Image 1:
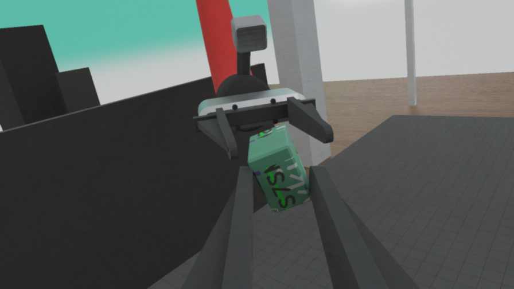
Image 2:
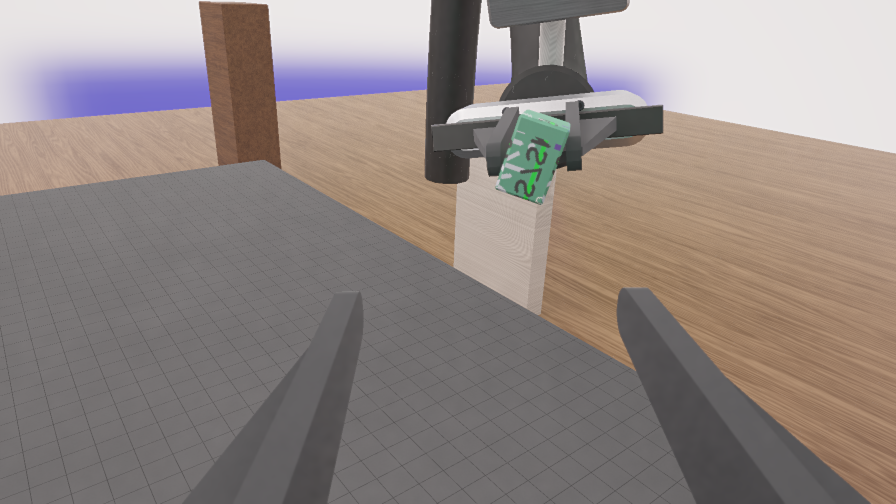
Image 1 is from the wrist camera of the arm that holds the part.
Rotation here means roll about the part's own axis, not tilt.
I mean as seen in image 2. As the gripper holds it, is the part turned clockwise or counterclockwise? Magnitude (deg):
Clockwise, 23°
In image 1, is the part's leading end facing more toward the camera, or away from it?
Away
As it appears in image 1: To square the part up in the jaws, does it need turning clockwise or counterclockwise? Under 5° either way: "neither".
Clockwise
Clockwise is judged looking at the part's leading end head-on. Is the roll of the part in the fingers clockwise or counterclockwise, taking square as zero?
Clockwise
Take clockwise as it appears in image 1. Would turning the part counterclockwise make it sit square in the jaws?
No
